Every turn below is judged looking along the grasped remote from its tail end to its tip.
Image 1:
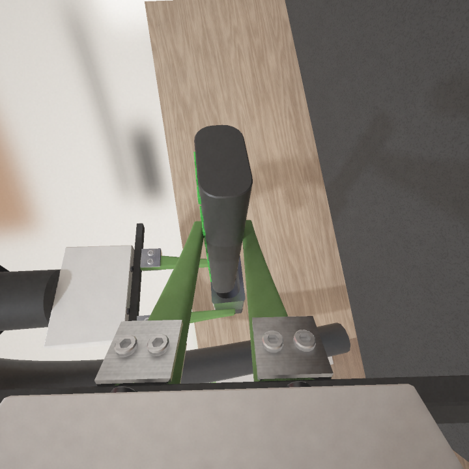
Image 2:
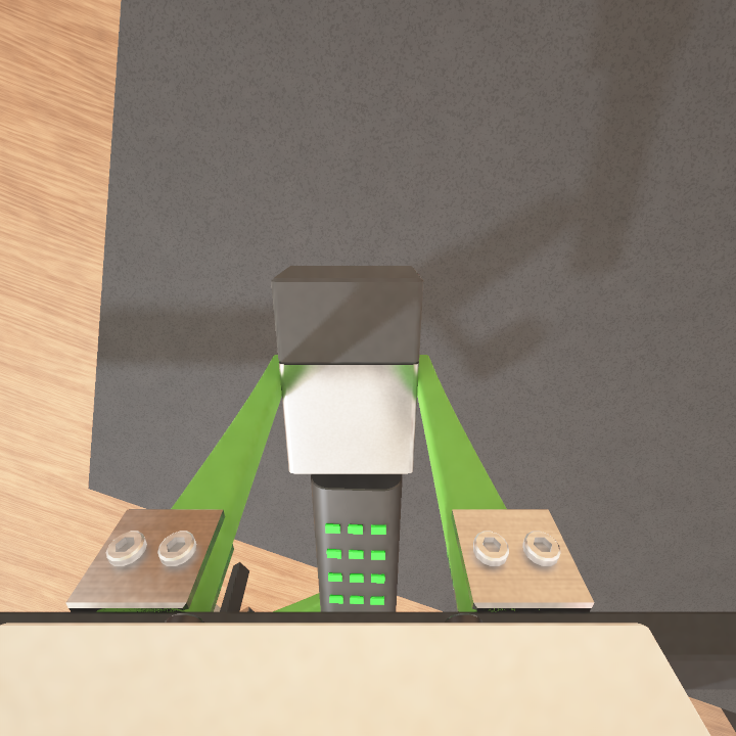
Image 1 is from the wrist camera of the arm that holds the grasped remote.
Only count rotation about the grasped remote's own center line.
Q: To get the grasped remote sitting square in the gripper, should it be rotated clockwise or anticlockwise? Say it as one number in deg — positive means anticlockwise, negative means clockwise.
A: -6
